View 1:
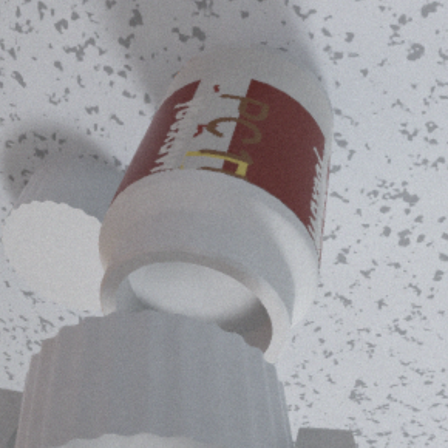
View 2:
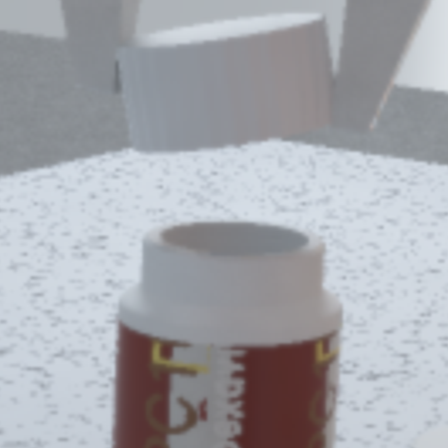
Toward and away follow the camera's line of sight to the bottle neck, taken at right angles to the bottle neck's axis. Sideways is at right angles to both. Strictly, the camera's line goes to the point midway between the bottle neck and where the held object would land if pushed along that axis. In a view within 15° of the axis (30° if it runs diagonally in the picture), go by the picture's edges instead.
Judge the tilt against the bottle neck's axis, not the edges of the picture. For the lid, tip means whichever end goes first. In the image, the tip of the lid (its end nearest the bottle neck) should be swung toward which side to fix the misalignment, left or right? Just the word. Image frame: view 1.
right
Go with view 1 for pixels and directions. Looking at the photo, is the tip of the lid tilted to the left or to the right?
To the left.
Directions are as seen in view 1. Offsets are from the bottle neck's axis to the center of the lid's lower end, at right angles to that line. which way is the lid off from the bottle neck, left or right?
left
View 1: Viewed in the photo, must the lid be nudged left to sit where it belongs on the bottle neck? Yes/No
No
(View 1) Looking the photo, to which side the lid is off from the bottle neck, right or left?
Left
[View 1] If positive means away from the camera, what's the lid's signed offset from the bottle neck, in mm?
-5.5 mm
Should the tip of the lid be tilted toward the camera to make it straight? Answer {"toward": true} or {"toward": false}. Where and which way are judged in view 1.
{"toward": true}
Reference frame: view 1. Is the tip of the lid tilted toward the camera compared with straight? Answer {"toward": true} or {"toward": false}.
{"toward": false}
